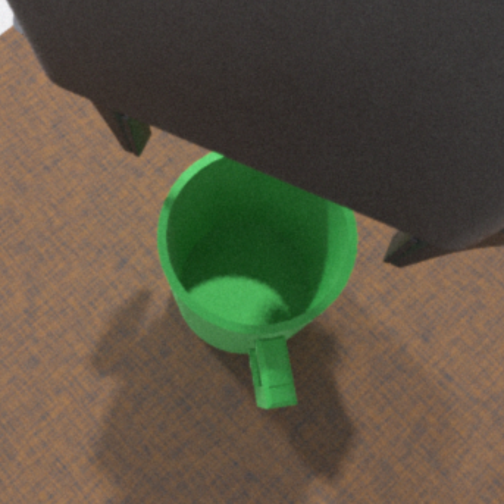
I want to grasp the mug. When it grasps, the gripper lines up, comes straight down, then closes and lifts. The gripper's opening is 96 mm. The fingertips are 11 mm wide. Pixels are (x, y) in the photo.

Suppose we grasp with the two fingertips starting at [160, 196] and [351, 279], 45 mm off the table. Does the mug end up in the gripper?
Yes.
